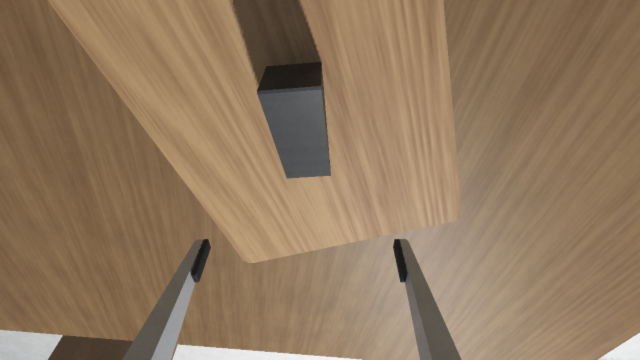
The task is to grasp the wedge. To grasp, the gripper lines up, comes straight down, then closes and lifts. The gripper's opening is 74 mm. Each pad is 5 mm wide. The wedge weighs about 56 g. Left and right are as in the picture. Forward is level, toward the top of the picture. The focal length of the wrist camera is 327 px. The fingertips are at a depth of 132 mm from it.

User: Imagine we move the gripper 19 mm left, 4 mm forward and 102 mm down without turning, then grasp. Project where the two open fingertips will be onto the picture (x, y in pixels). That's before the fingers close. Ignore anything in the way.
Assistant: (223, 115) and (338, 114)

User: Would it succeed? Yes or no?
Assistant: Yes
